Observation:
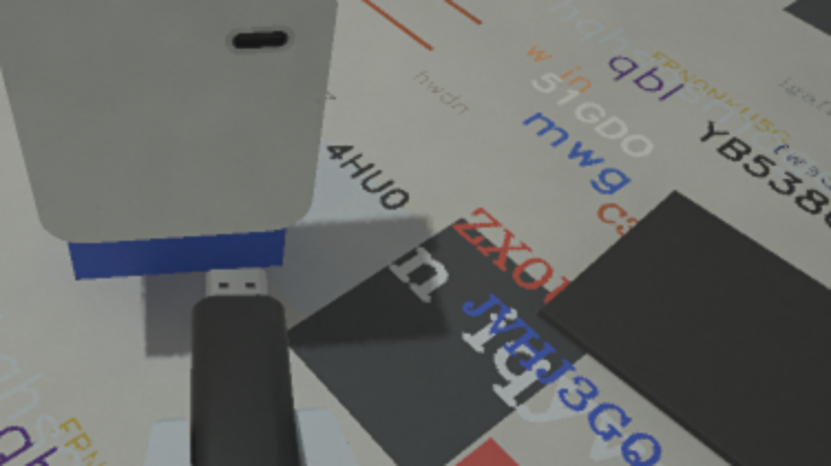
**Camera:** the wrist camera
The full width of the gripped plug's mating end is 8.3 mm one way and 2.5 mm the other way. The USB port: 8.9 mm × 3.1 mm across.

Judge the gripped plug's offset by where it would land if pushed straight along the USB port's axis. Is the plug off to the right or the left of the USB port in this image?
The left
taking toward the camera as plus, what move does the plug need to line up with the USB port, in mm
+8.6 mm
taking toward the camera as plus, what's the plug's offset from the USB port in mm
-8.6 mm
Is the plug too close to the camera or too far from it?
Too far
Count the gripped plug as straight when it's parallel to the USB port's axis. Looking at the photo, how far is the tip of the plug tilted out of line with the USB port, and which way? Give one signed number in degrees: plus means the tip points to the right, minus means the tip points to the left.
3°
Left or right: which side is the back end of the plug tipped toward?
Left
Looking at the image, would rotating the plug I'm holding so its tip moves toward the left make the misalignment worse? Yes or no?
No
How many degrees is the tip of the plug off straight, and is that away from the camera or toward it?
8°, away from the camera
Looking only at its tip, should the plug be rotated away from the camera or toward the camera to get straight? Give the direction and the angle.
Toward the camera, 8°
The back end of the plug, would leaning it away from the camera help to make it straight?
Yes
